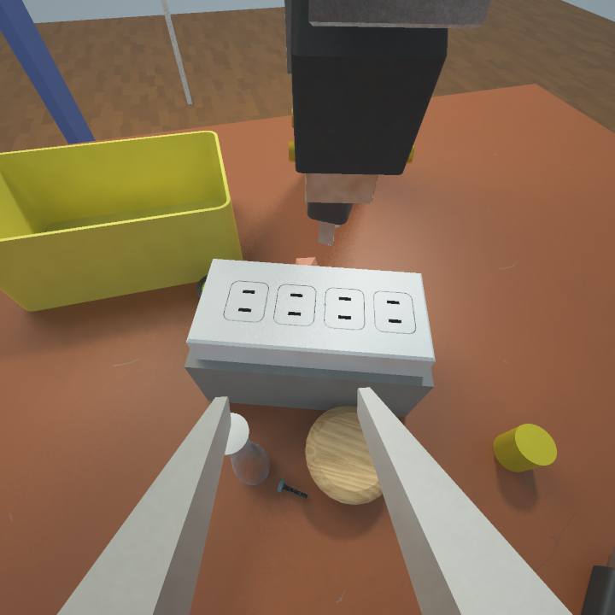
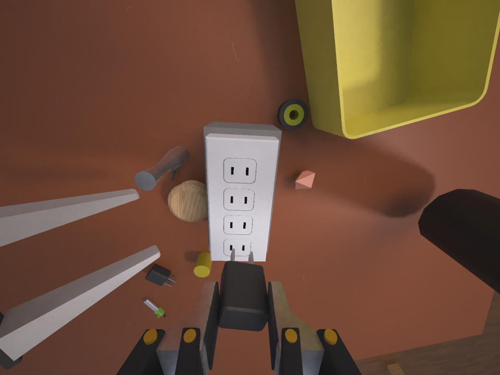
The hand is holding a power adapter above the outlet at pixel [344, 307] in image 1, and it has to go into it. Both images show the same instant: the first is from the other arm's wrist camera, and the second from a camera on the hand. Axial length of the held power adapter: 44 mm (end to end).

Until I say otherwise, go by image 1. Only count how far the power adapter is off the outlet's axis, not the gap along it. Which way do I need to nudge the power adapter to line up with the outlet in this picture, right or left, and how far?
Right, 13 mm
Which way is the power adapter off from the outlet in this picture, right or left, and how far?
Left, 13 mm
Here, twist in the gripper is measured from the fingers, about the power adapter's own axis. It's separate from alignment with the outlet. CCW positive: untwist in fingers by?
+15.8°
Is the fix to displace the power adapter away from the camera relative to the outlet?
No
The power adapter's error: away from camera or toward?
Away from the camera.
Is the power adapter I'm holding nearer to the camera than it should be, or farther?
It's farther than it should be.
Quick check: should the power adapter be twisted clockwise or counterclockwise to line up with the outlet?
counterclockwise
